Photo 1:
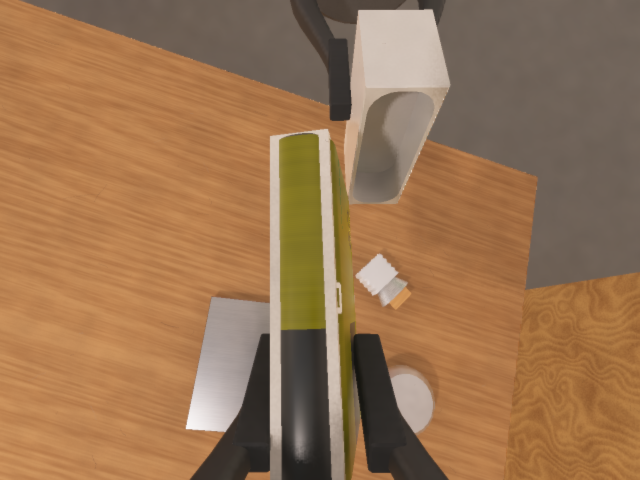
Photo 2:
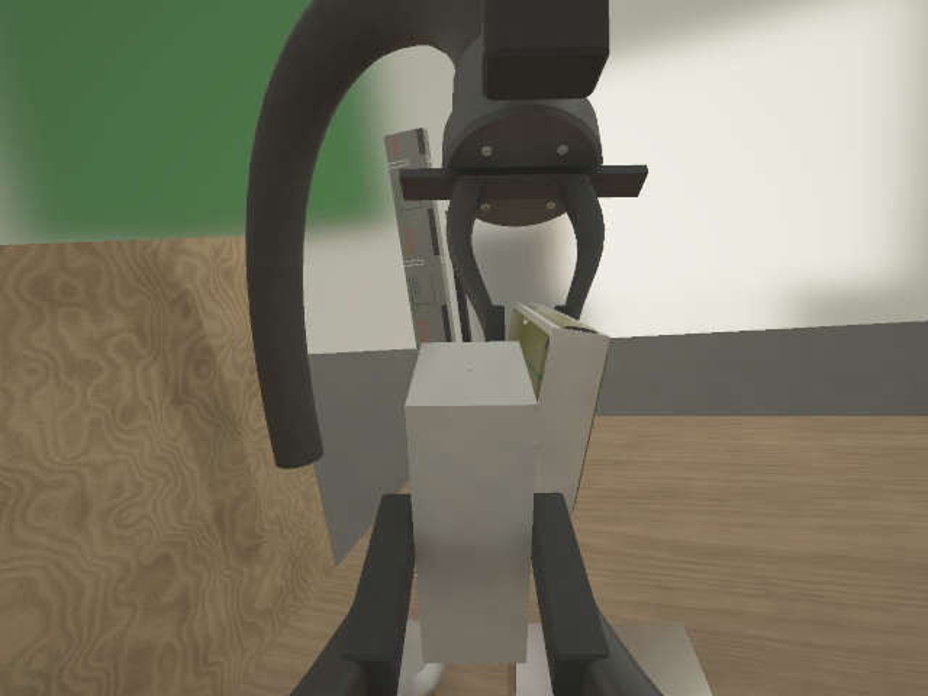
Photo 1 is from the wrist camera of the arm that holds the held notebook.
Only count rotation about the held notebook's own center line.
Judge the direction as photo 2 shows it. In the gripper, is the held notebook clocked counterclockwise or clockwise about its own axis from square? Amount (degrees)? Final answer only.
Clockwise, 9.7°
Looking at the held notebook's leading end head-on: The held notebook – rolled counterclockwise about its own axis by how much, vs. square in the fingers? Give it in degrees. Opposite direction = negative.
-9.7
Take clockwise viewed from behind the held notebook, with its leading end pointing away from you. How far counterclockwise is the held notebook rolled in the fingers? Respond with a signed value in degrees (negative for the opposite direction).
+9.7
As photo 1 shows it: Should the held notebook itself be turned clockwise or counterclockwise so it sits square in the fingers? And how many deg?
Clockwise, 9.7°
